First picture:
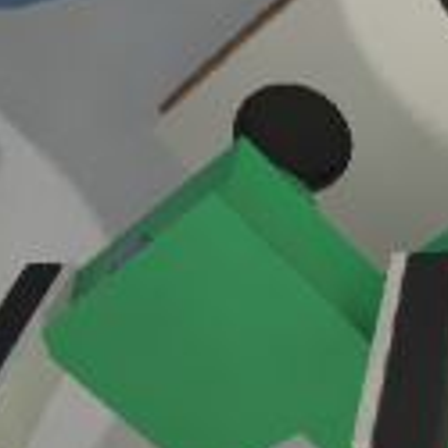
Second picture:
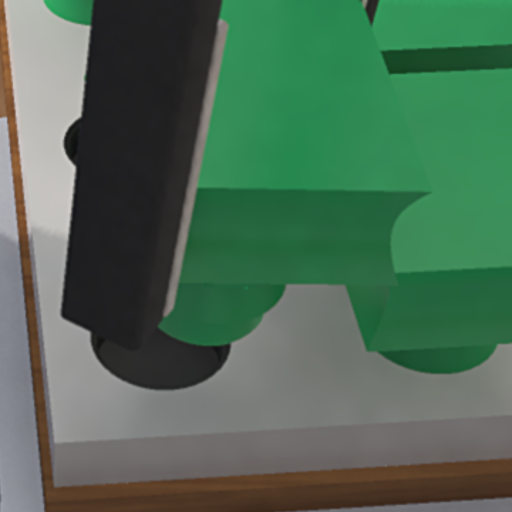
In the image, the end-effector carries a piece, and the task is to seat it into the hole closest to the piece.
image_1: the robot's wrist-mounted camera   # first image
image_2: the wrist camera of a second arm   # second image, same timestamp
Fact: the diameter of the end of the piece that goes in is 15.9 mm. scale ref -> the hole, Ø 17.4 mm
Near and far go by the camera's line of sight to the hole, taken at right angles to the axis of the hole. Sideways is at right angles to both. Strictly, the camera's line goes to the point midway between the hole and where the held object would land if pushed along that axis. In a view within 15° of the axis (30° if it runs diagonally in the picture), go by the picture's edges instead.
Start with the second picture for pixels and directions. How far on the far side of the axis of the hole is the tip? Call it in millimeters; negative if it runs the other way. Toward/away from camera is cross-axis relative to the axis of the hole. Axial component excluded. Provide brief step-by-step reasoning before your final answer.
The second picture: tip at (201, 302), hole at (160, 337)
The first picture: tip at (267, 210), hole at (291, 140)
Let g be the gap along the axis, d the offset away from the second picture's camera, and s the offset to the right in the second picture
s ≈ 4.8 mm
In the second picture it looks 4.9 mm out along the axis: 0.69 g + 0.73 d - 0.01 s = 4.9
In the first picture it looks 10.7 mm out along the axis: 0.5 g - 0.75 d + 0.44 s = 10.7
Solving: g = 11.3 mm, d = -3.9 mm
=> -3.9

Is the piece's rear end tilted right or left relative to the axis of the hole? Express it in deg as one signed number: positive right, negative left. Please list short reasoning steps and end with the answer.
Tip at (201, 302)
30 mm back along its center line: (243, 108)
If it were straight, that would be at (226, 109)
The difference has a component of 17.4 px right
At about 9.17 px/mm, that's 17.4 / 9.17 = 1.9 mm
Its rear end leans asin(1.9 / 30) = 4° that way, so its tip points left
=> +4
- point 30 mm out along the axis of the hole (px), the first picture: (232, 239)
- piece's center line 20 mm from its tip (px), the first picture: (233, 290)
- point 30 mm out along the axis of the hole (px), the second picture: (177, 164)
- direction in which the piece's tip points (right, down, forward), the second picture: [-0.06, 0.66, 0.75]
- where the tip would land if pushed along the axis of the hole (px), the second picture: (194, 362)
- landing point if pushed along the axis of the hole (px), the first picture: (287, 175)

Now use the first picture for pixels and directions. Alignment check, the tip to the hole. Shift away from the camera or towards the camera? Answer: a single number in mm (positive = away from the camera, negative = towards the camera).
-5.8

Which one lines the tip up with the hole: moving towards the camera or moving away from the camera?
towards
